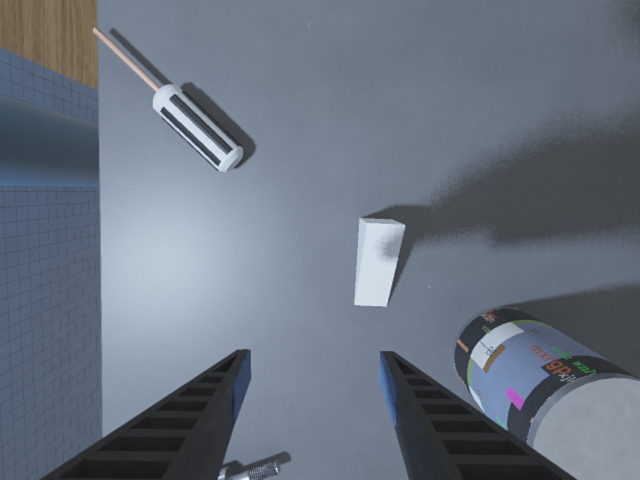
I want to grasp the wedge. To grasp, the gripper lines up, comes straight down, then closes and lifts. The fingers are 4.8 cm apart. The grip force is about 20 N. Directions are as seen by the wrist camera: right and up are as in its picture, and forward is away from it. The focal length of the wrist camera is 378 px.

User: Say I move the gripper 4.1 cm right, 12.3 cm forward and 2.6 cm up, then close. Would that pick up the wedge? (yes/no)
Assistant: yes

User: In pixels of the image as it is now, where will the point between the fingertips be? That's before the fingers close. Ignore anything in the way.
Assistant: (376, 270)

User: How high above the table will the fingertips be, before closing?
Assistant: 1.7 cm

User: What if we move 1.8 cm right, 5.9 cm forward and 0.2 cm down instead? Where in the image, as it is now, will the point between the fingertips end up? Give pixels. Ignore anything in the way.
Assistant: (350, 332)

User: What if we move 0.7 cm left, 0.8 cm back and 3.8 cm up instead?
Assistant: (294, 265)
